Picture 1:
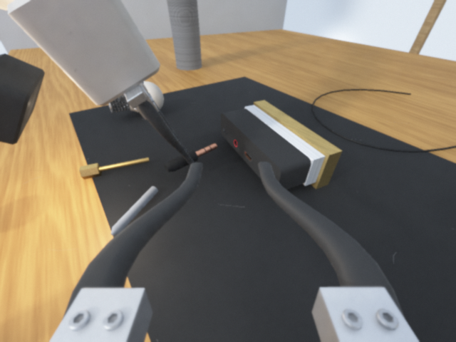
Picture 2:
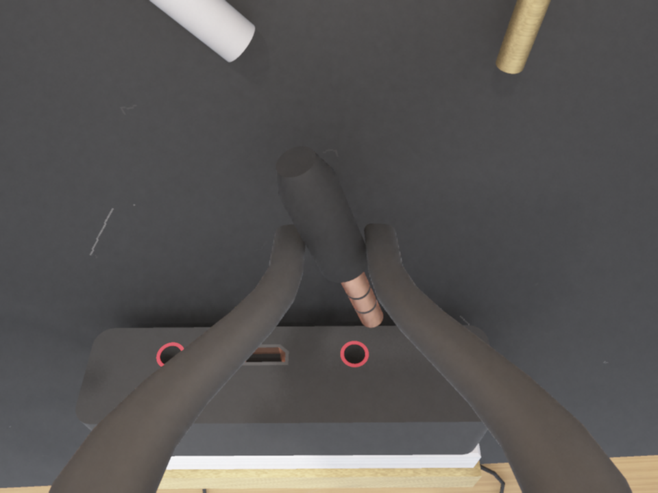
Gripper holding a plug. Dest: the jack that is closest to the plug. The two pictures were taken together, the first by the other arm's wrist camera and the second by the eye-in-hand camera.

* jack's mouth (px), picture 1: (235, 143)
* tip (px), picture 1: (216, 145)
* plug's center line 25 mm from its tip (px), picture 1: (198, 153)
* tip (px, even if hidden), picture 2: (372, 318)
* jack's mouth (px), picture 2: (354, 353)
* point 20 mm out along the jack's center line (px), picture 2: (356, 323)
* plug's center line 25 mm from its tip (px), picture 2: (349, 271)
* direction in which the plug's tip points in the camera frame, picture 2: [0.29, 0.57, 0.77]
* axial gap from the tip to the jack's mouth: 23 mm
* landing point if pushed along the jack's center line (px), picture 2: (369, 354)
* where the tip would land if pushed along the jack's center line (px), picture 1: (233, 141)
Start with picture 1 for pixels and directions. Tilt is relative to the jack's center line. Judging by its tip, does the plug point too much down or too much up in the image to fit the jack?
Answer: up
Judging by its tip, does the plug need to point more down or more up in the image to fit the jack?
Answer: down
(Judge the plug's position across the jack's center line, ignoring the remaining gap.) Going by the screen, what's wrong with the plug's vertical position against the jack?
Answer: It's high
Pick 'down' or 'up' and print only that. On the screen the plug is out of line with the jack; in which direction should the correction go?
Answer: down
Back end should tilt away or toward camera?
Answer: away
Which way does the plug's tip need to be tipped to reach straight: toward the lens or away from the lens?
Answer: Toward the lens, by 13°.
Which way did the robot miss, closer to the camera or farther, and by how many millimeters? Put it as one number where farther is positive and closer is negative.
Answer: +4 mm
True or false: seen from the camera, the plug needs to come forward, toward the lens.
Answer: True
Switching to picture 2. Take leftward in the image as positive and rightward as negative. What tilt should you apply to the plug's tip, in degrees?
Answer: 16°
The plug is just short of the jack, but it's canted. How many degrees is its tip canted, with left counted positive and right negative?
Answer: -16°
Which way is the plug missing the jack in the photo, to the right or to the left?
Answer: It's missing it to the right.
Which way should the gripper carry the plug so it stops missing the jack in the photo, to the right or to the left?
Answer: It should carry it to the left.
